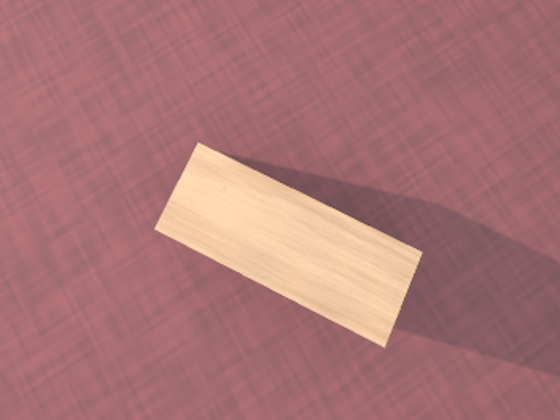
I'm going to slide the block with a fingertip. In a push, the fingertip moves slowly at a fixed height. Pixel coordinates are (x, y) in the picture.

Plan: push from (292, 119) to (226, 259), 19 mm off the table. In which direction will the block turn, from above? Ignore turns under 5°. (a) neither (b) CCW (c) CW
b
